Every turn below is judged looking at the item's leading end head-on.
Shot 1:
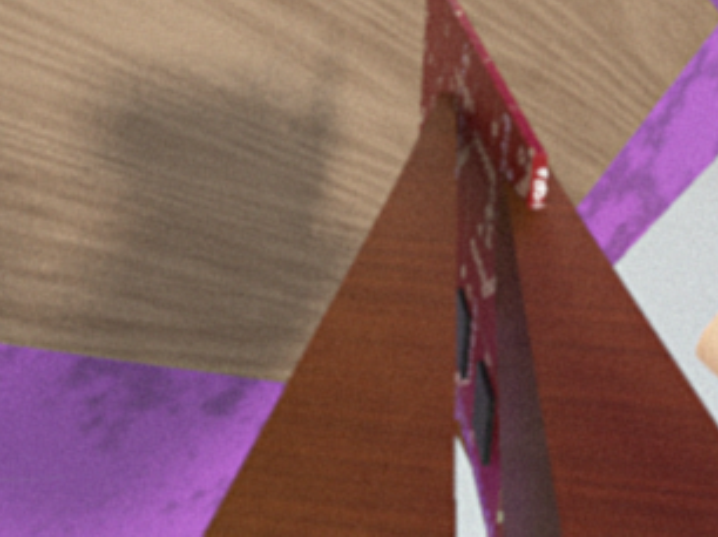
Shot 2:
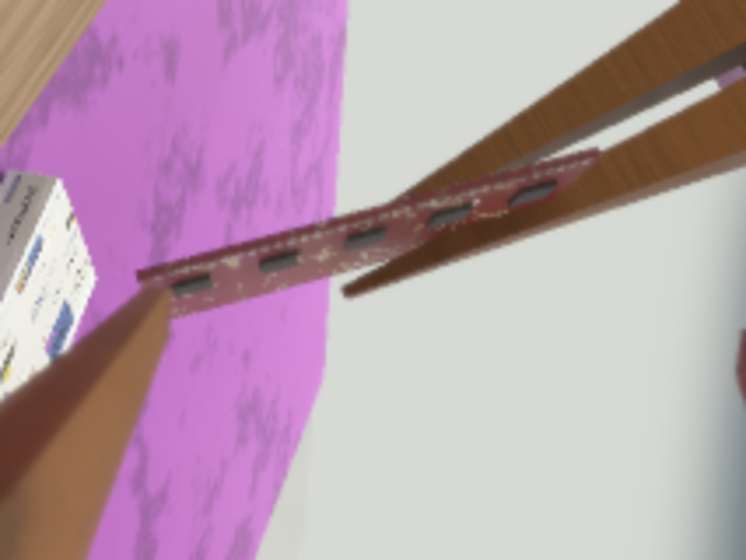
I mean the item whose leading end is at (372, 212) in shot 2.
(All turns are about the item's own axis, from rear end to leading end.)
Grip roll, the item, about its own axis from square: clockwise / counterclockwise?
Clockwise
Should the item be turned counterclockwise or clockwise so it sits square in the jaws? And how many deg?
Counterclockwise, 11 degrees
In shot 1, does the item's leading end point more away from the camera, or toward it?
Away
